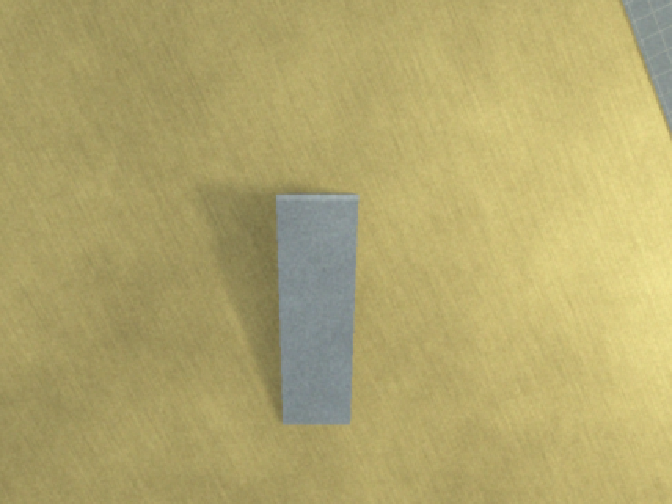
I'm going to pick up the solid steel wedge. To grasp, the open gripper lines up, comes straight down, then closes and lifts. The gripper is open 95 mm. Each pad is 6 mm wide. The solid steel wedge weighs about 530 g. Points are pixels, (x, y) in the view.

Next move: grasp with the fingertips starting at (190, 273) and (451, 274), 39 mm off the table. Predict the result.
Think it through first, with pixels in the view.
Way in: clear.
Between the pads: nothing. They close 5 mm short of it.
Answer: The fingers miss it, and close on air.
